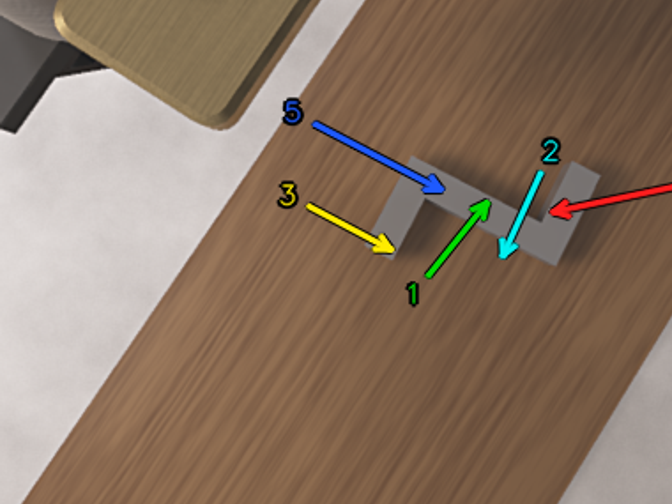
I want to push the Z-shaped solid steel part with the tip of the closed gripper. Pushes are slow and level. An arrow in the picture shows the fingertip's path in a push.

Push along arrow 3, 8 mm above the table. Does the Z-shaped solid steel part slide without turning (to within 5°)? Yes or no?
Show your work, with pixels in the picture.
The push goes from (309, 206) to (390, 249).
In the picture, it goes mostly right.
The center of mass is at (480, 211).
The push's line passes below the center of mass.
Pushing right, below the center of mass, turns it counterclockwise.
Answer: No
